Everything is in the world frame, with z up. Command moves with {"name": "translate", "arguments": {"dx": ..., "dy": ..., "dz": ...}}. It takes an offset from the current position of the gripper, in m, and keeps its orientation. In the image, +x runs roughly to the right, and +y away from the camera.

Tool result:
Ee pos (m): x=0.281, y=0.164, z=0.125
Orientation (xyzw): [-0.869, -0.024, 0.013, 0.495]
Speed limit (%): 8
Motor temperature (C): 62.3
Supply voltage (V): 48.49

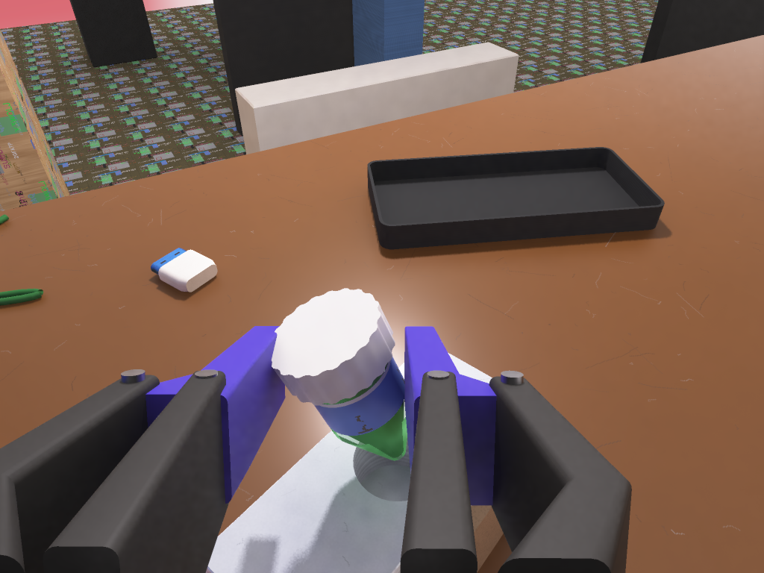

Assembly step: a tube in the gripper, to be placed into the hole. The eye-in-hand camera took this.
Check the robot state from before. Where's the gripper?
x=0.281, y=0.164, z=0.125
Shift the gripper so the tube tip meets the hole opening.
{"name": "translate", "arguments": {"dx": 0.000, "dy": -0.002, "dz": -0.001}}
